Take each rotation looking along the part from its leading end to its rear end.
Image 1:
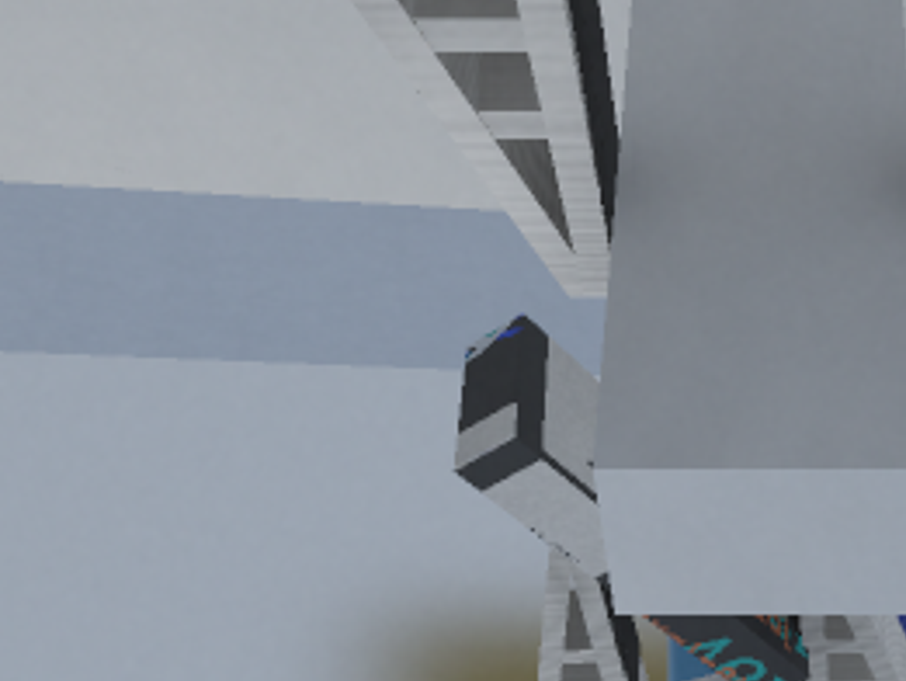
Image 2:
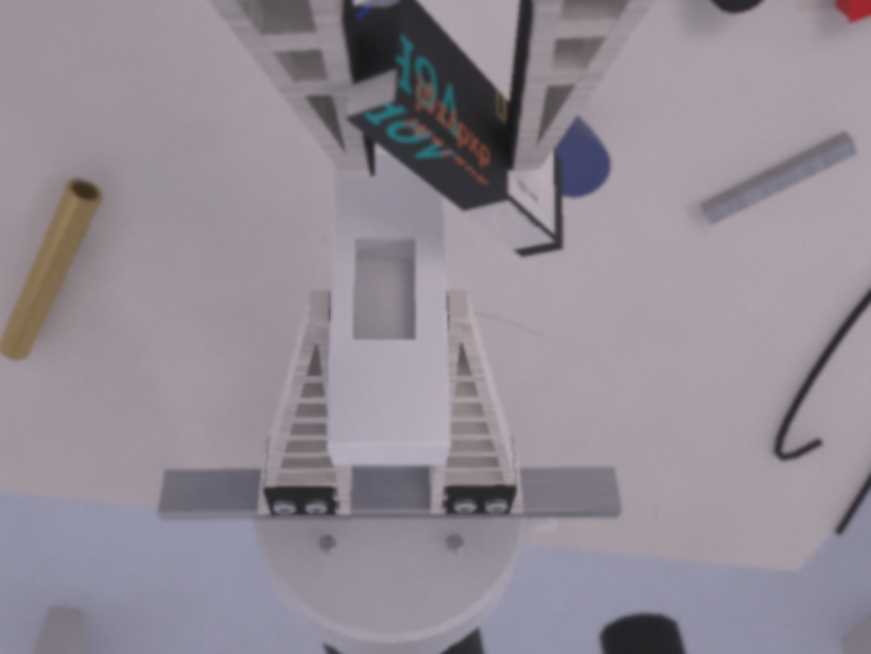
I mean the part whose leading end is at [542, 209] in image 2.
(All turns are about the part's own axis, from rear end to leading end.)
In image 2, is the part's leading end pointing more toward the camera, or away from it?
Away

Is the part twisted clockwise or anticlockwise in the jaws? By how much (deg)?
Anticlockwise, 4°
